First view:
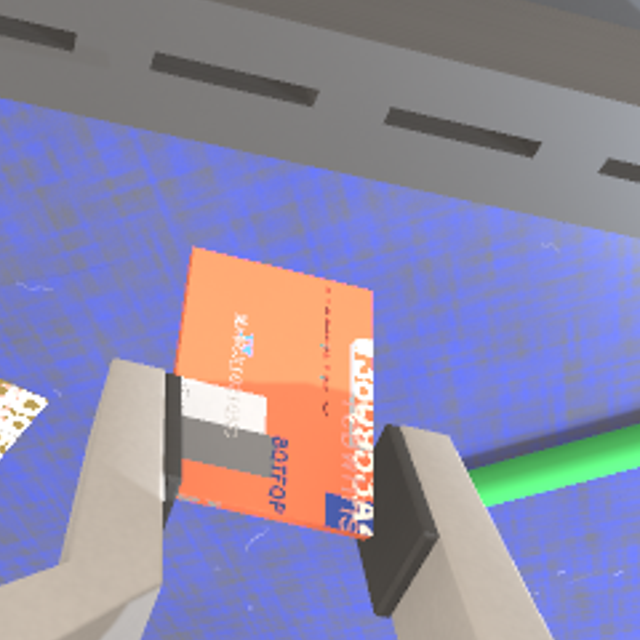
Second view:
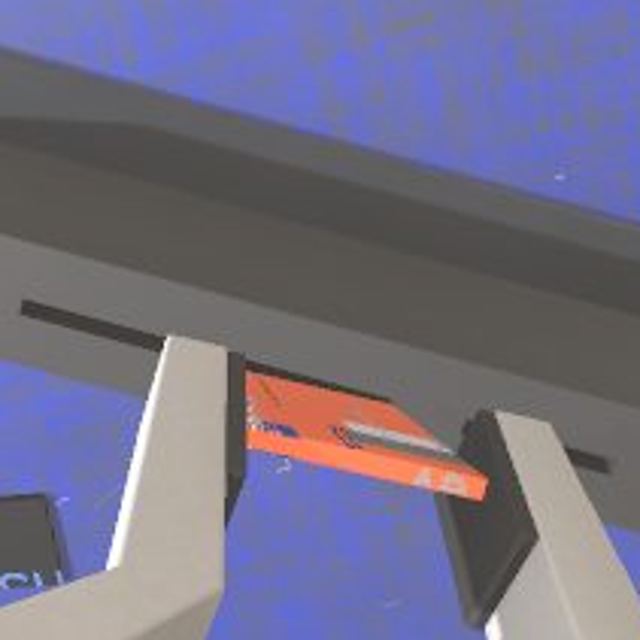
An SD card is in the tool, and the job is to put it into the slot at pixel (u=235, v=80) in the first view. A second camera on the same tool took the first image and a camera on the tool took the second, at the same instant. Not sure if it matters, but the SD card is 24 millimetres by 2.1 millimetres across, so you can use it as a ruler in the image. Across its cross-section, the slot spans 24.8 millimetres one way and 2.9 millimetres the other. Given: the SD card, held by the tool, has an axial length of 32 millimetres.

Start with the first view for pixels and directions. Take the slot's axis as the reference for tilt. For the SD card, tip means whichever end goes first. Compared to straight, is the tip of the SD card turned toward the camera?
Yes

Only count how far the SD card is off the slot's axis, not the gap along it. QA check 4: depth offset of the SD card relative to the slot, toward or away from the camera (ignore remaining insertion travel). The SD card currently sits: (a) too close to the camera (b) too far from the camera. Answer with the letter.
b

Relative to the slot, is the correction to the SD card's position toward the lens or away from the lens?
Toward the lens

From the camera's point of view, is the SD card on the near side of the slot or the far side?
The far side.

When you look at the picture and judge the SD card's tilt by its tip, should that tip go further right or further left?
The tip should go further left.

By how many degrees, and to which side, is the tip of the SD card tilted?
13° to the right

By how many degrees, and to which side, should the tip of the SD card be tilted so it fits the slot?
13° to the left
